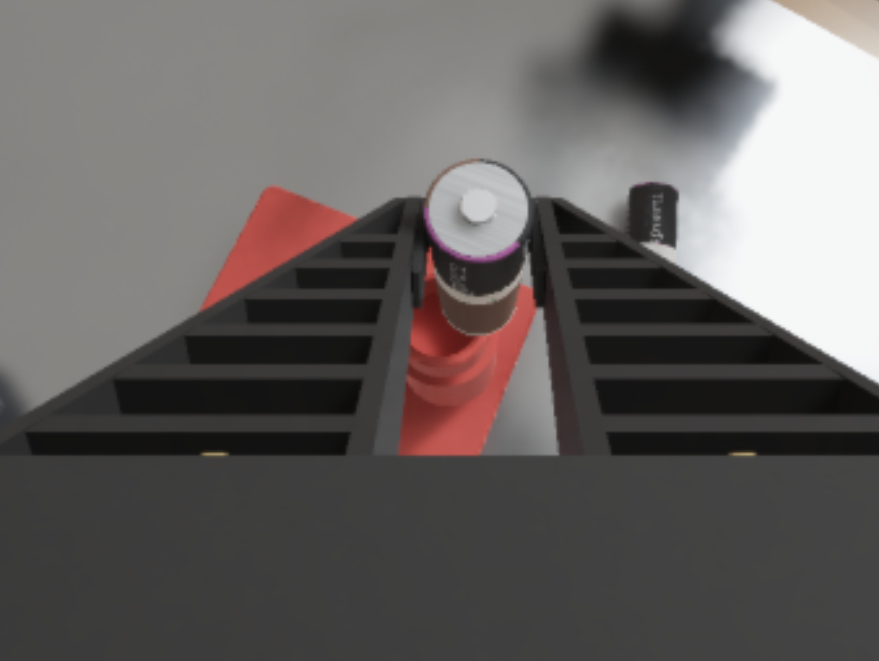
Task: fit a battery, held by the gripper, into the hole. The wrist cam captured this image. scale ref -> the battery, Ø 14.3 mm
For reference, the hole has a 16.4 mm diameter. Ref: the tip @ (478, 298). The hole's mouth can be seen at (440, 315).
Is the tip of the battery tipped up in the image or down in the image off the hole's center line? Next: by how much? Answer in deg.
0°
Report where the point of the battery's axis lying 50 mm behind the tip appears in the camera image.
(478, 208)
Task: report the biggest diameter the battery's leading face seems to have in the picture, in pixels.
77 px
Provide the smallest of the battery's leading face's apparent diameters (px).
74 px
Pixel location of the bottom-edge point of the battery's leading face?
(478, 336)
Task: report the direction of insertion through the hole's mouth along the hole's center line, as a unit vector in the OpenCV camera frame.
[0.00, 0.33, 0.95]
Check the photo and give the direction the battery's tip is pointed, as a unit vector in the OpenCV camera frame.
[0.00, 0.33, 0.95]
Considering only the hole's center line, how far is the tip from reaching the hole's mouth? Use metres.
Unclear from nearly end-on: about 0.0010 to 0.0190 m. A side view would help.
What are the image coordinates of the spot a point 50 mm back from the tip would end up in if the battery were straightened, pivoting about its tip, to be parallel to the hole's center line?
(478, 208)
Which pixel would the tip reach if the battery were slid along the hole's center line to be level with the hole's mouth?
(478, 314)
